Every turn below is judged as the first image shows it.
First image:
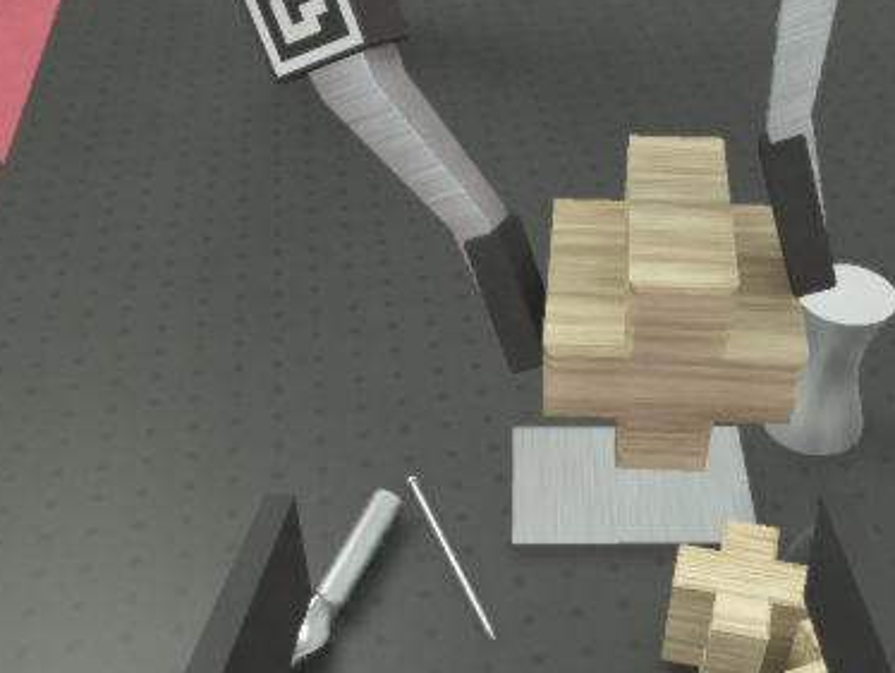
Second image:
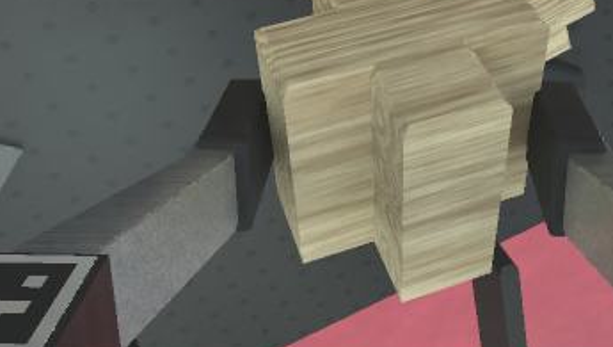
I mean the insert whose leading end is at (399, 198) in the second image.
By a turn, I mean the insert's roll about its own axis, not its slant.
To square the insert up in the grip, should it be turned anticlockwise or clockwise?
anticlockwise
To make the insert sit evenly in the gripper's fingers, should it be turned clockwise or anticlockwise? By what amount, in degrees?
anticlockwise, 22°
